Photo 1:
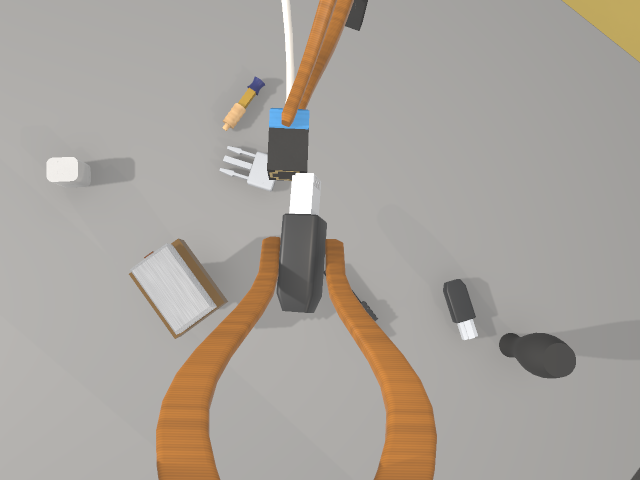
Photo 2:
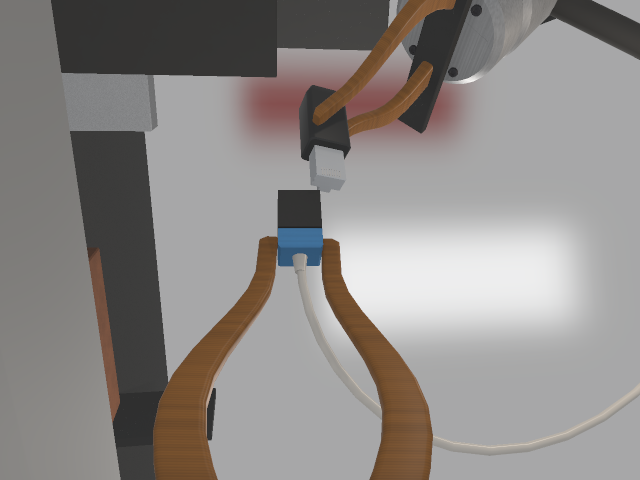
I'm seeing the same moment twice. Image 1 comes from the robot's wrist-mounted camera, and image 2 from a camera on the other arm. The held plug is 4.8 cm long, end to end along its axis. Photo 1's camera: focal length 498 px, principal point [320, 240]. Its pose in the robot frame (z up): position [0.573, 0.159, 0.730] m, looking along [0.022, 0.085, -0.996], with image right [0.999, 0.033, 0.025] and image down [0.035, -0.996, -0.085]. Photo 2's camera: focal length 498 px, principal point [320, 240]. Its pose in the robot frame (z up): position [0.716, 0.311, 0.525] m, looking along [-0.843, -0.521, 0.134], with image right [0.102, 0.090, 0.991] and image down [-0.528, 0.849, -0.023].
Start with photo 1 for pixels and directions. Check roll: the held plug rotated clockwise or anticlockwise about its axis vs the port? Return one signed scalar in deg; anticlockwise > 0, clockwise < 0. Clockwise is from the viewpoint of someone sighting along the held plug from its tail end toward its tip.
16

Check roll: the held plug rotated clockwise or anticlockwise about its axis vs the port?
Anticlockwise
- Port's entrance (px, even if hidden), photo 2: [298, 202]
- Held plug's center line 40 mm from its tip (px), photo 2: [322, 109]
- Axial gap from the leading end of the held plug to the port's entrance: 2.9 mm
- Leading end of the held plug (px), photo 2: [328, 183]
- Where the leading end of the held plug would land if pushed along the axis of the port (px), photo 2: [329, 189]
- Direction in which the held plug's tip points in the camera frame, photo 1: [0.07, -0.99, 0.12]

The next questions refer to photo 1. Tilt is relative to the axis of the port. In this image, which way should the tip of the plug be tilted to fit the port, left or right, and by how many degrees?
Left, 2 degrees

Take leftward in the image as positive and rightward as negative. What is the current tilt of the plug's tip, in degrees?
-2°
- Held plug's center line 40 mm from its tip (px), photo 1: [300, 288]
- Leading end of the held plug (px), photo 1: [308, 177]
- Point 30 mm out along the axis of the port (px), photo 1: [284, 253]
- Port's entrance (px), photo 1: [287, 175]
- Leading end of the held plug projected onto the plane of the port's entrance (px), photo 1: [309, 169]
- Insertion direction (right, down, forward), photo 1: [0.03, -0.99, 0.13]

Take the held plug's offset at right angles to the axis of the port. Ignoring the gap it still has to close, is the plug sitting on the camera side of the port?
Yes

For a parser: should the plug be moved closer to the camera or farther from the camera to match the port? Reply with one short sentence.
It should be moved farther from the camera.
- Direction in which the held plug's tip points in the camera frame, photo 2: [0.06, 0.83, -0.56]
